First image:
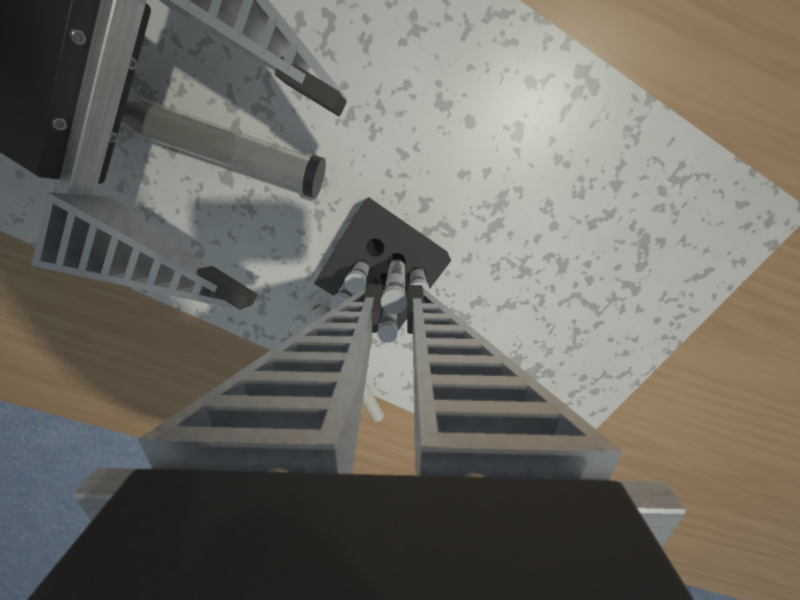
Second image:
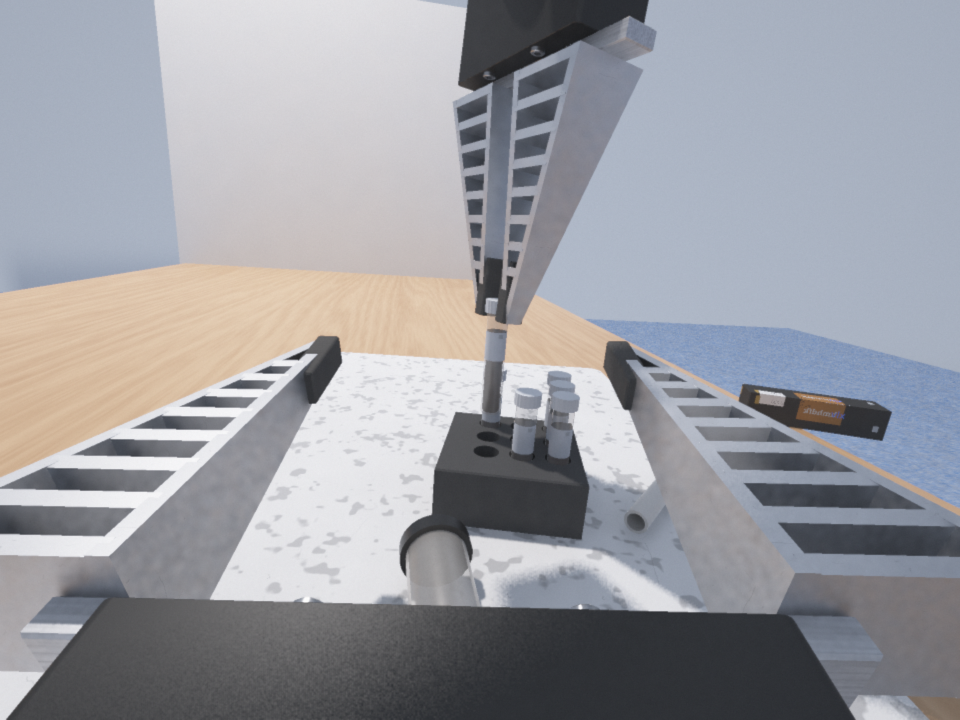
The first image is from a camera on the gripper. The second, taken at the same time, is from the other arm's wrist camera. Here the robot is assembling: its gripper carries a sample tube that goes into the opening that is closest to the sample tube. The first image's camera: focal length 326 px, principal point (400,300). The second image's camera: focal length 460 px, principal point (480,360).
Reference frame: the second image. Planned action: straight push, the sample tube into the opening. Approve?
Yes. It's lined up and straight, so push it straight in.
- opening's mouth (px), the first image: (396,261)
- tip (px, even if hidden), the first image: (397,267)
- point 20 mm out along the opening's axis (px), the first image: (395,271)
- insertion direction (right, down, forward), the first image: [0.02, -0.38, 0.93]
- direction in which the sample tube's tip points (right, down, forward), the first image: [0.02, -0.38, 0.93]
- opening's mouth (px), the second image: (488,436)
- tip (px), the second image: (490,411)
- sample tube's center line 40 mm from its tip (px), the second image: (497,327)
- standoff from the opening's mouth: 12 mm
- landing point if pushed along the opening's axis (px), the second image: (487,436)
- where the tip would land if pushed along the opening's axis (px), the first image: (397,261)
